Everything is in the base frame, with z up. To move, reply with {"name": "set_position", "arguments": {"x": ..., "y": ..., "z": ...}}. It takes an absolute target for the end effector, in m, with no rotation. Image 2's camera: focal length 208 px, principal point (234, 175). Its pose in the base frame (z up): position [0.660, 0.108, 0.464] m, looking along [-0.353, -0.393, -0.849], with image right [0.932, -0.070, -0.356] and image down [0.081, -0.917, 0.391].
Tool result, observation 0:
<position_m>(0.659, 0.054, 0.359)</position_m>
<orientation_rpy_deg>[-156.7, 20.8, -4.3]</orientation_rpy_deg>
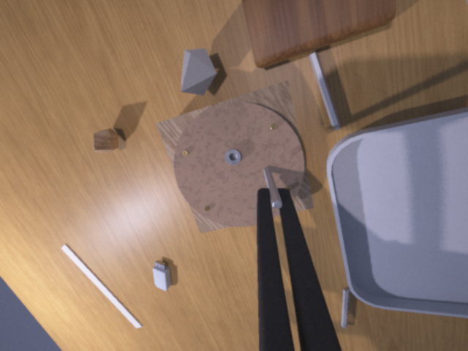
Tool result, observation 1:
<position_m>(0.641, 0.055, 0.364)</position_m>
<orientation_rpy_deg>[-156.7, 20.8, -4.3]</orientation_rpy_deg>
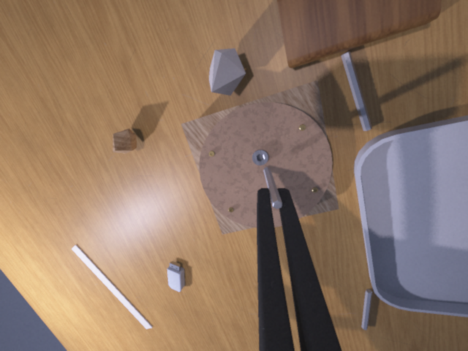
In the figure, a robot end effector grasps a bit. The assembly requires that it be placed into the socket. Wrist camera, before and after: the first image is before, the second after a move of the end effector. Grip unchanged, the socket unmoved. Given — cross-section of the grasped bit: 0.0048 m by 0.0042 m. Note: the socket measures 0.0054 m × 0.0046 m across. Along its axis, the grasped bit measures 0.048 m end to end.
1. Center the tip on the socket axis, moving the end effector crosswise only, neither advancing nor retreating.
{"name": "set_position", "arguments": {"x": 0.637, "y": 0.063, "z": 0.365}}
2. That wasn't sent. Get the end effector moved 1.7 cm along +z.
{"name": "set_position", "arguments": {"x": 0.641, "y": 0.055, "z": 0.381}}
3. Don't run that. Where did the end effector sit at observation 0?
(0.659, 0.054, 0.359)
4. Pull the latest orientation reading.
[-156.7, 20.8, -4.3]
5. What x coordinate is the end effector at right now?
0.641
